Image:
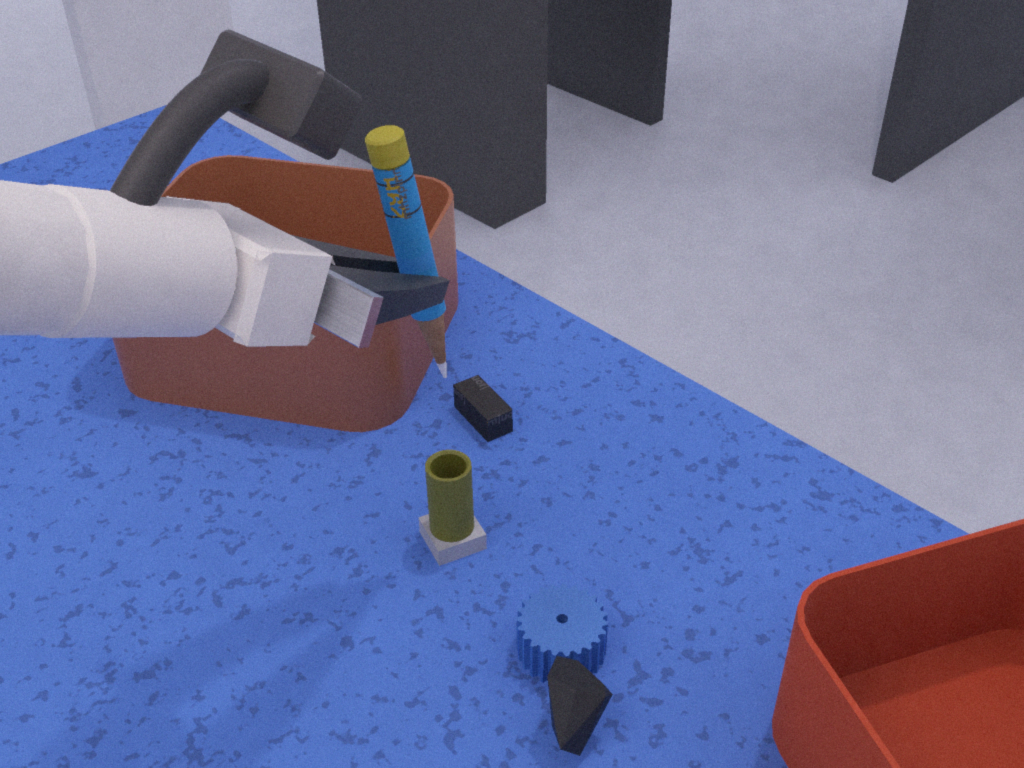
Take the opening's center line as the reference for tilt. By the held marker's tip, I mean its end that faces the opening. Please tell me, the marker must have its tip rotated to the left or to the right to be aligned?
To the left.

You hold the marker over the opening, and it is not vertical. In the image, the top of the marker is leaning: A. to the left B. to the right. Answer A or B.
A

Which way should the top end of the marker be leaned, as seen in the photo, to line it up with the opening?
Right

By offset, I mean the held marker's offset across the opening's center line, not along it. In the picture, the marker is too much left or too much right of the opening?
Too much right

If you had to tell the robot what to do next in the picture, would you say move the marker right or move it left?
I'd say move it left.

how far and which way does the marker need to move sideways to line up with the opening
1.1 mm left
